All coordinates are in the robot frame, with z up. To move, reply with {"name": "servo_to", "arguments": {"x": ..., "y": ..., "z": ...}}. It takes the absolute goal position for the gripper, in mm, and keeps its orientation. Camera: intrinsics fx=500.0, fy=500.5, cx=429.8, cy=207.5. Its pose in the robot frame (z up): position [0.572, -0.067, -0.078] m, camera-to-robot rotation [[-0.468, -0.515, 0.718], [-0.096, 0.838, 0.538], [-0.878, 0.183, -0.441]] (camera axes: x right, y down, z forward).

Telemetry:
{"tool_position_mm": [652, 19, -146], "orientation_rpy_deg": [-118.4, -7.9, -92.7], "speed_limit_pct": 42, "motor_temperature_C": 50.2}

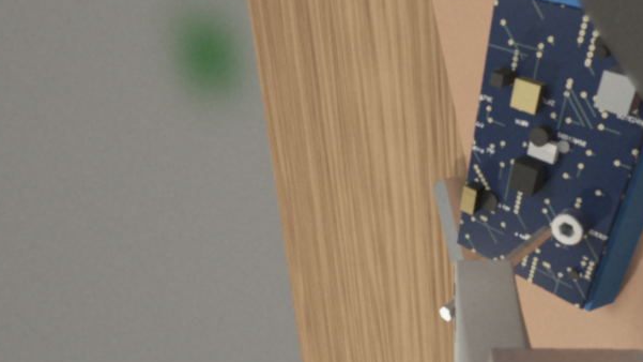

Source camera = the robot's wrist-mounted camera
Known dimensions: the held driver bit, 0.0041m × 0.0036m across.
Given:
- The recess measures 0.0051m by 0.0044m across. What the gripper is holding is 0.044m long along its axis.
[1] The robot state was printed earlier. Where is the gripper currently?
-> [652, 19, -146]
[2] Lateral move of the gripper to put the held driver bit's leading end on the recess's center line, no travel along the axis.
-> {"name": "servo_to", "arguments": {"x": 650, "y": 22, "z": -147}}
